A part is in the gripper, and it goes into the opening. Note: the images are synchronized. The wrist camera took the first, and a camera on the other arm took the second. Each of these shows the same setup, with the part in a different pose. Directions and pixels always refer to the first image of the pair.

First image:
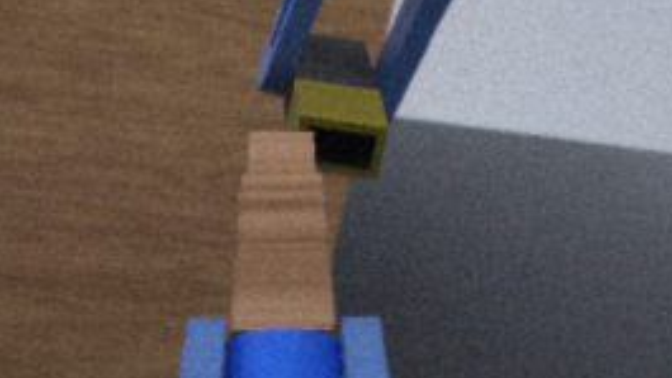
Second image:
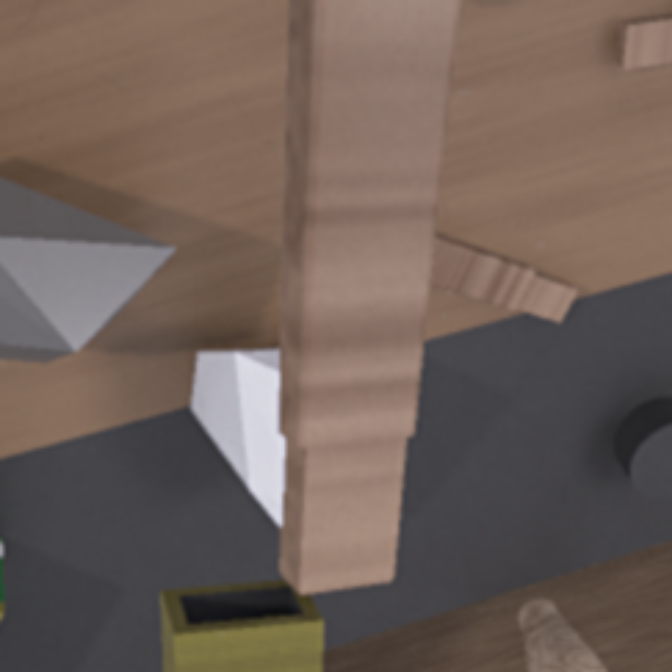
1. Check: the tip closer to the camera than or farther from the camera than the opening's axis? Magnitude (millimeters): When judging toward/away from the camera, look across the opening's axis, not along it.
Closer, 2.8 mm
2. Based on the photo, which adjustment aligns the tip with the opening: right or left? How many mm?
Right, 8.9 mm
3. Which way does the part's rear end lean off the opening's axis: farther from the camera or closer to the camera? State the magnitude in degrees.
Farther, 1 deg
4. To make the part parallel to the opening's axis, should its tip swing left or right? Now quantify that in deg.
Left, 2 deg
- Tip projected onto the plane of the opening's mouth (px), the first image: [281, 139]

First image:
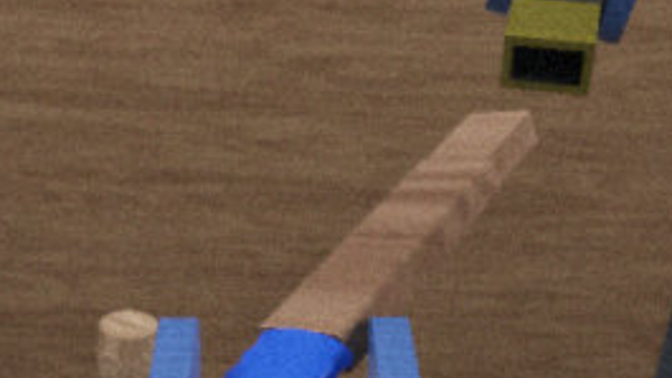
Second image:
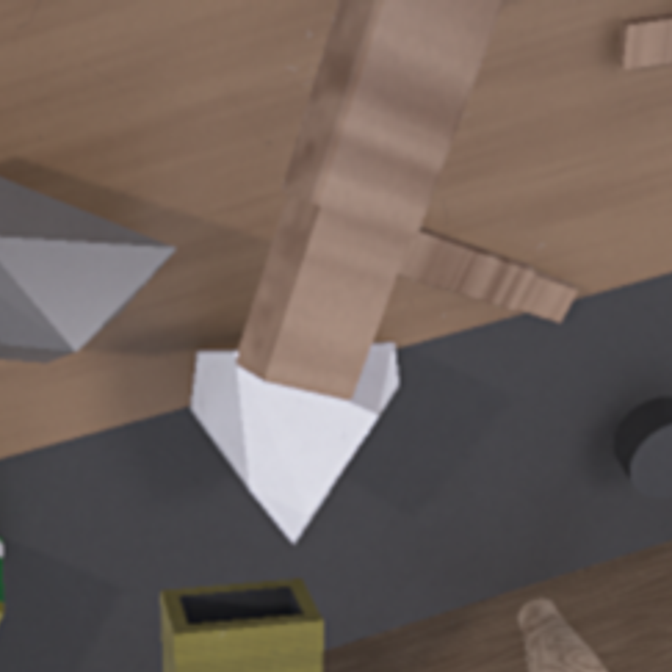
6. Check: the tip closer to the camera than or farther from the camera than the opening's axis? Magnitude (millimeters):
0.0 mm
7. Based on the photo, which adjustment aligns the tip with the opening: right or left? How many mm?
Right, 4.6 mm
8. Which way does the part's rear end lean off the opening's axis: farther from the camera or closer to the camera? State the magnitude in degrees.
Farther, 7 deg
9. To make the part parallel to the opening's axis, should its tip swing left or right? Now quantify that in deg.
Left, 19 deg
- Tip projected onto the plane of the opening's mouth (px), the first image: [517, 61]

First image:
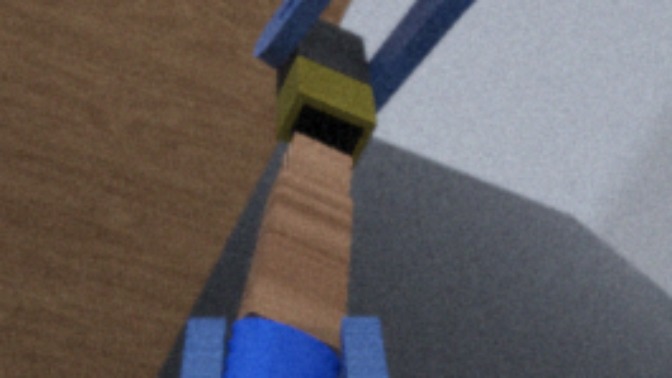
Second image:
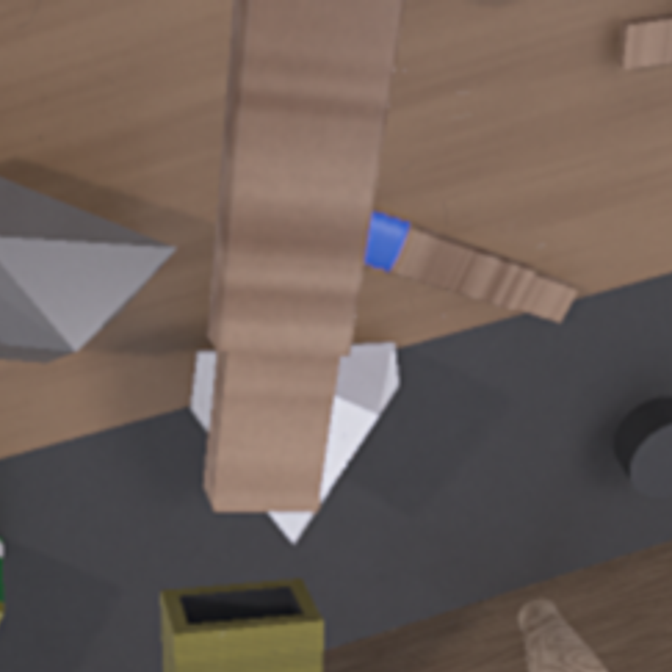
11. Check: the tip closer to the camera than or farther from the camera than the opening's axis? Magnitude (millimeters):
Closer, 0.8 mm
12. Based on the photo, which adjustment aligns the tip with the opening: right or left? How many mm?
Right, 1.7 mm
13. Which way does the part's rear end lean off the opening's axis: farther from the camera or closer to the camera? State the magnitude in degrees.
Closer, 3 deg
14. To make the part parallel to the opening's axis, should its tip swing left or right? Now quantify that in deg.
Left, 5 deg
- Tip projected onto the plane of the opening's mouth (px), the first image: [315, 128]

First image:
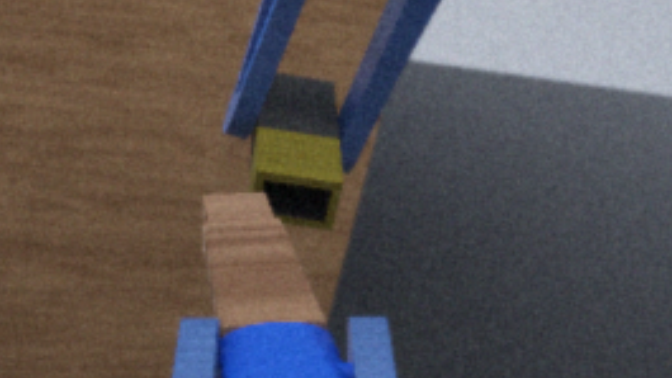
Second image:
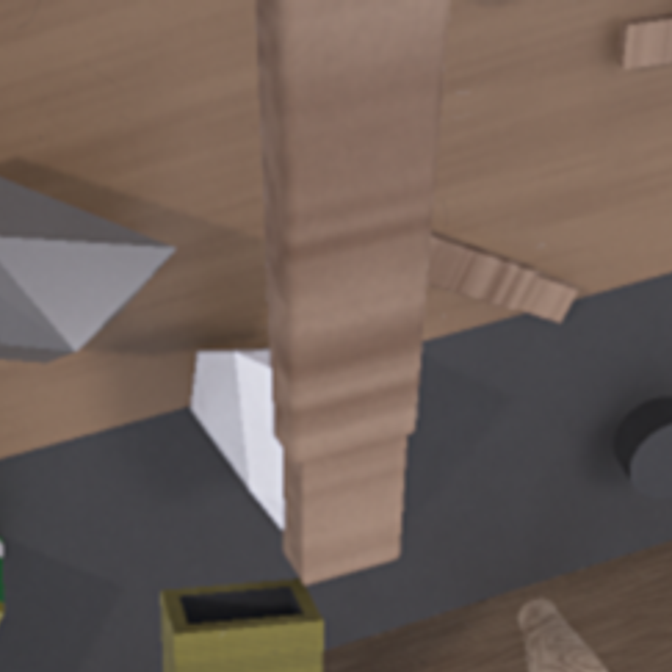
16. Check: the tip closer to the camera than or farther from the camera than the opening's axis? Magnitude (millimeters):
Closer, 0.9 mm
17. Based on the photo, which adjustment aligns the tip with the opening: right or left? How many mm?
Right, 9.8 mm
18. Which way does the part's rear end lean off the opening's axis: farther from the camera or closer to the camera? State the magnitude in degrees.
Closer, 13 deg
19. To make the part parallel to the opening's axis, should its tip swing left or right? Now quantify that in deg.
Right, 7 deg
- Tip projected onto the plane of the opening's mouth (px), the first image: [234, 194]

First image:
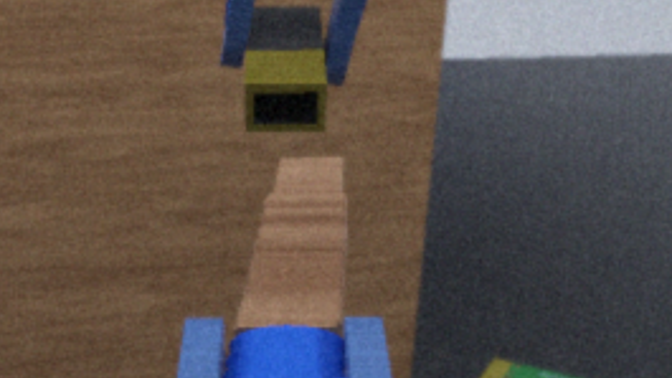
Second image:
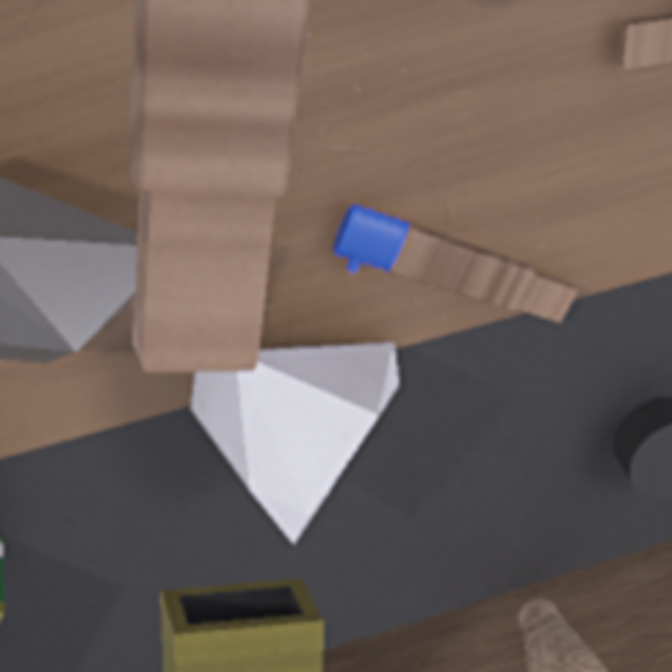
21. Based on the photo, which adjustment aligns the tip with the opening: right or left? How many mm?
Left, 4.0 mm
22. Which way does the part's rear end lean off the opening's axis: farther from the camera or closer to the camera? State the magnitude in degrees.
Closer, 5 deg
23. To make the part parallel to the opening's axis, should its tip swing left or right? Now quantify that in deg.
Left, 4 deg
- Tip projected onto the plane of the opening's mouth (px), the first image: [308, 107]

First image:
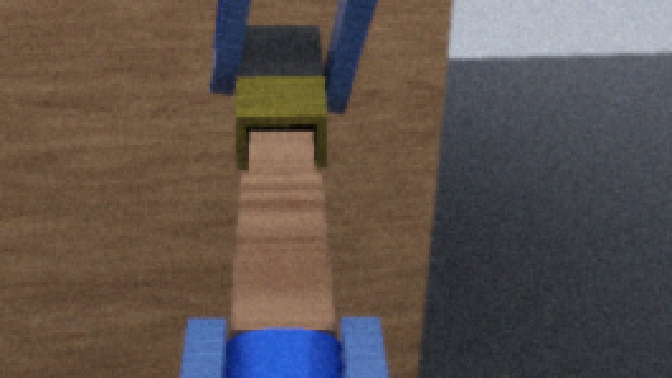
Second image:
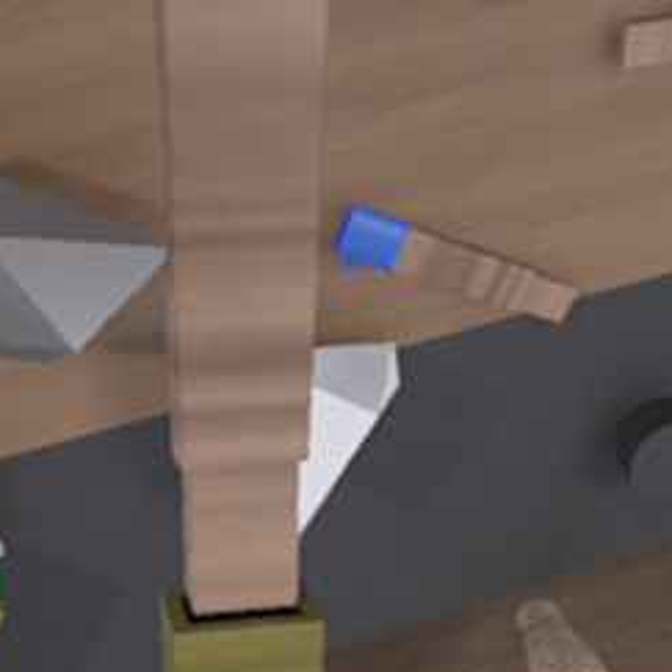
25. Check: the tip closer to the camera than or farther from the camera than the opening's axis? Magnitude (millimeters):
0.0 mm
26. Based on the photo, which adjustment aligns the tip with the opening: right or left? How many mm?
0.0 mm
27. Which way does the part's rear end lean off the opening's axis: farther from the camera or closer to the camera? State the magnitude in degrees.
0 deg
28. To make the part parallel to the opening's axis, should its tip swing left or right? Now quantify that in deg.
0 deg
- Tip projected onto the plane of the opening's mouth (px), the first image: [281, 142]
